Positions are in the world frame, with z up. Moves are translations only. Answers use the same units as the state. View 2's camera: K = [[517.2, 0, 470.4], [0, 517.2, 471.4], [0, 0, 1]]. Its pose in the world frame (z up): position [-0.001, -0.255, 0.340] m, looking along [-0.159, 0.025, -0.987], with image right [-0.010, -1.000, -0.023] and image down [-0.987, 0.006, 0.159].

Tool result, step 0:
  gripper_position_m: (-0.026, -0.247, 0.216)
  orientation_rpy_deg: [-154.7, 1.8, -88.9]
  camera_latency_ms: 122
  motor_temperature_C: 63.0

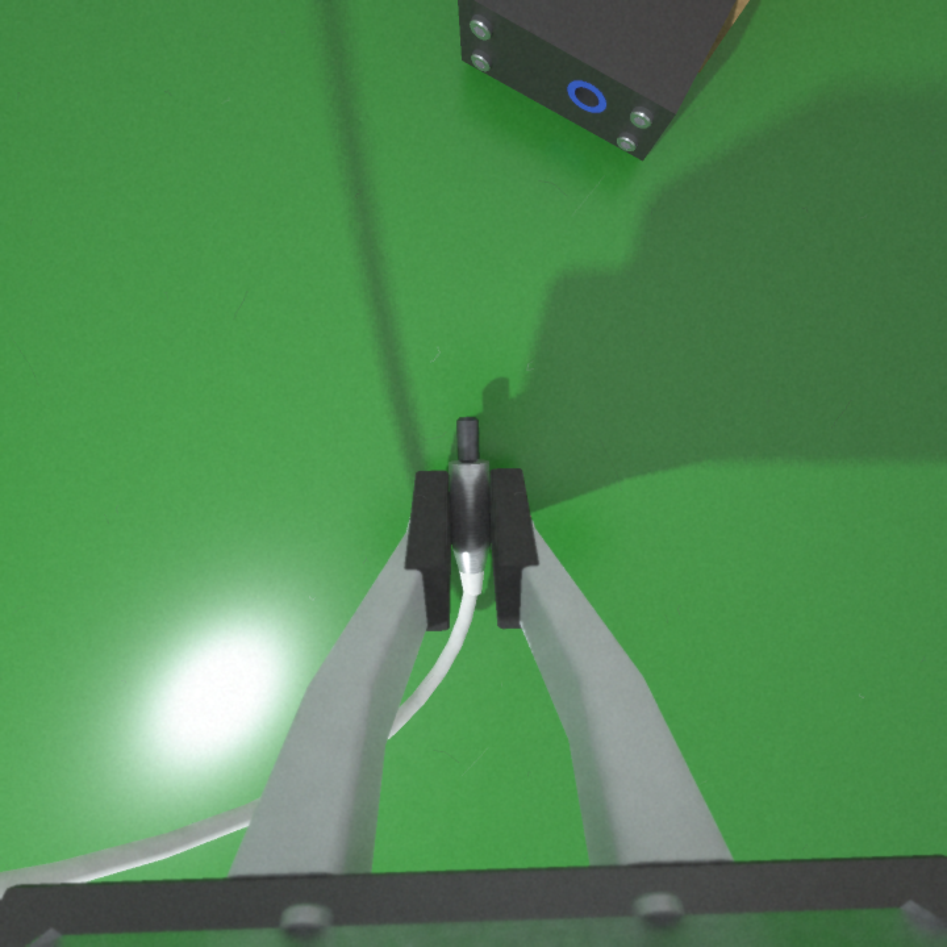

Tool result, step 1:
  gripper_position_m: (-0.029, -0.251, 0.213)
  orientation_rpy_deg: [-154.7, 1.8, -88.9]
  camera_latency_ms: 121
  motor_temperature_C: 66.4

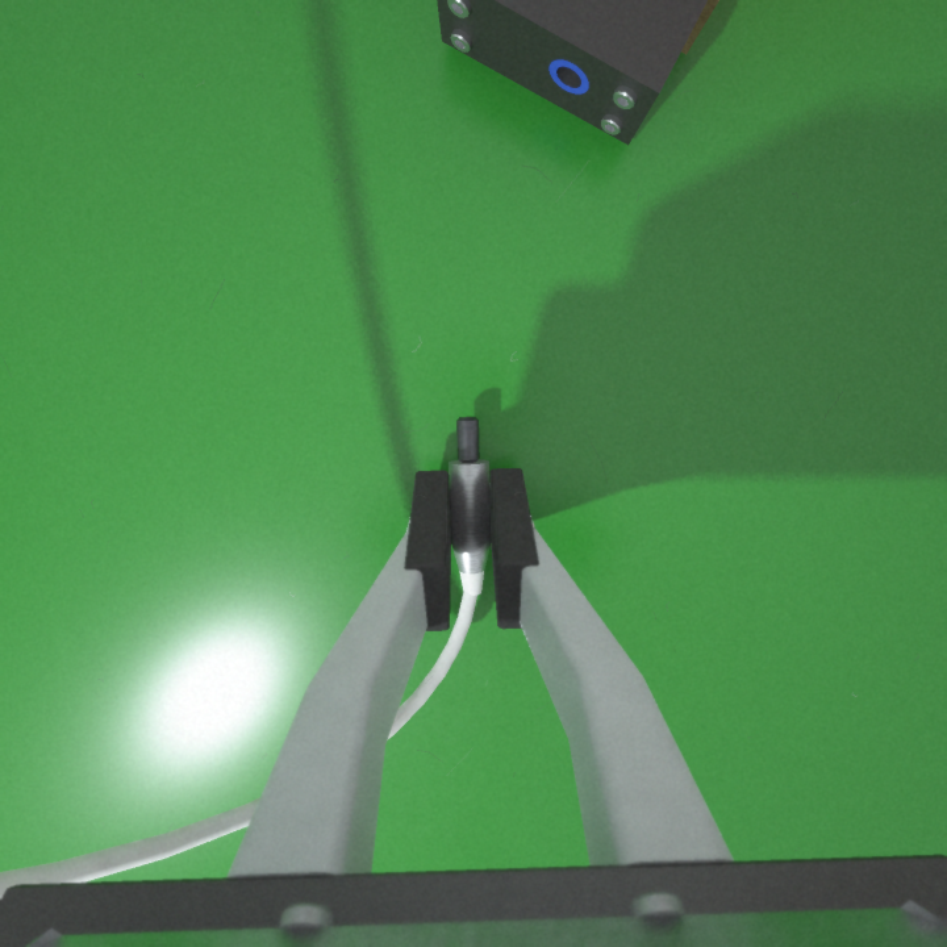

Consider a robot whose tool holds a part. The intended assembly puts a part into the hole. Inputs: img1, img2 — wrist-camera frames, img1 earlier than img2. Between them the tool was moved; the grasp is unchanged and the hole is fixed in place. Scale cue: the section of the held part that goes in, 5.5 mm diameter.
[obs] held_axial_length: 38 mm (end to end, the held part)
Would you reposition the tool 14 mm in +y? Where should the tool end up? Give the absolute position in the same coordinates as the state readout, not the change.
(-0.029, -0.237, 0.213)
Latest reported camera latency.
121 ms
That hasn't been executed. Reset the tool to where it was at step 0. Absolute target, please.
(-0.026, -0.247, 0.216)
